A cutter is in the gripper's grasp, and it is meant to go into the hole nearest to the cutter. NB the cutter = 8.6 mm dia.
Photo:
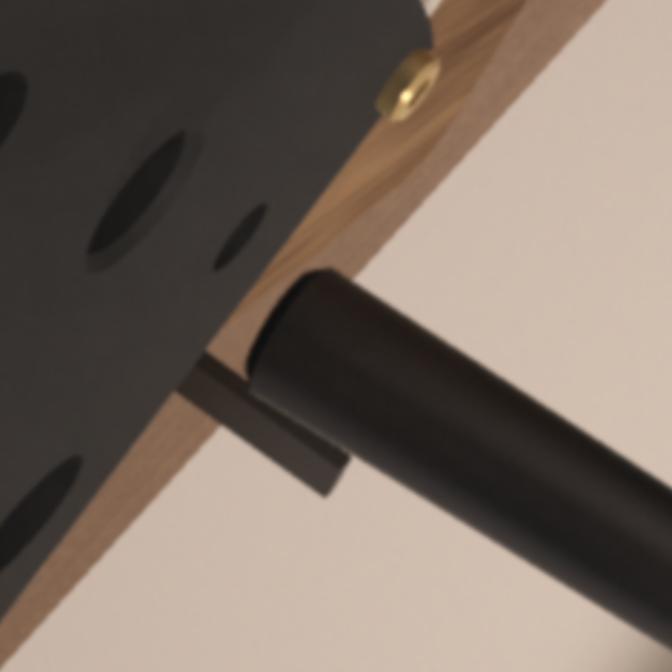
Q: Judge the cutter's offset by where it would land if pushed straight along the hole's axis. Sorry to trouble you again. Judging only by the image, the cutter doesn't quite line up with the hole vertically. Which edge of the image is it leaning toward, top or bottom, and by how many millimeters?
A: Bottom, 1 mm
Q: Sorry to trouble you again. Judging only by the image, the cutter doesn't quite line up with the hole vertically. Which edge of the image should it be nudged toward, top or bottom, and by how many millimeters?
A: Top, 1 mm
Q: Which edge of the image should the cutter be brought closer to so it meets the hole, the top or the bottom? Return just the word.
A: top
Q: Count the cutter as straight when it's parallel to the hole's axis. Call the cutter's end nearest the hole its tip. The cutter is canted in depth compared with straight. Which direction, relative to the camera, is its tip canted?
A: Away from the camera
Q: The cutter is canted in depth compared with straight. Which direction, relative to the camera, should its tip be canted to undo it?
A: Toward the camera
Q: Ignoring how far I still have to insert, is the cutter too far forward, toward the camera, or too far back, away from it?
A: It's too far forward.
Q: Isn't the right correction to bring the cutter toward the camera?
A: No
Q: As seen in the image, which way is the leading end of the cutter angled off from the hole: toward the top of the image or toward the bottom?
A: bottom
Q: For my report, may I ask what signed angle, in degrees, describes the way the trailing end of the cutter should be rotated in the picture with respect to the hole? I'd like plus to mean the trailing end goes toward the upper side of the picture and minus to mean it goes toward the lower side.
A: -5°
